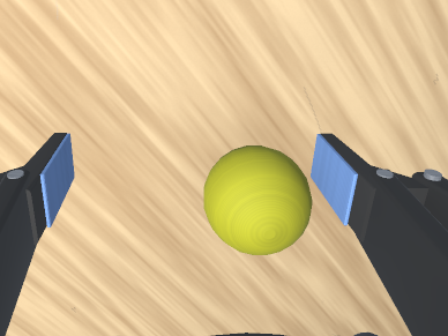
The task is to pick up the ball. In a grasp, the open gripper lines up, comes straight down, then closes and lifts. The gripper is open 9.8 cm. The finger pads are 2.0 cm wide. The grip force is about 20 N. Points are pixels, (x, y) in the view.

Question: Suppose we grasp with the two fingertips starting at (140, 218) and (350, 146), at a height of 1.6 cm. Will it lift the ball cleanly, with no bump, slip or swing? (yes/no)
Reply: yes
